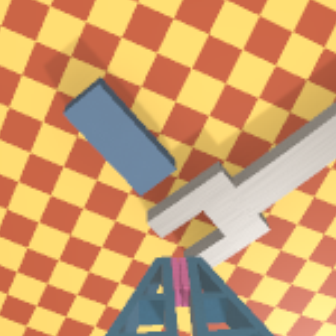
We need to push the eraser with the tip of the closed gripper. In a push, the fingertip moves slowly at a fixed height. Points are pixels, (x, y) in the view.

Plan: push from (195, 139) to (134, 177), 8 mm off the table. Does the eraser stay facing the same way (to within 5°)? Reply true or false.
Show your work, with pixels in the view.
In the view, it goes mostly left.
The center of mass is at (120, 137).
The push's line passes below the center of mass.
Pushing left, below the center of mass, turns it clockwise.
Answer: false
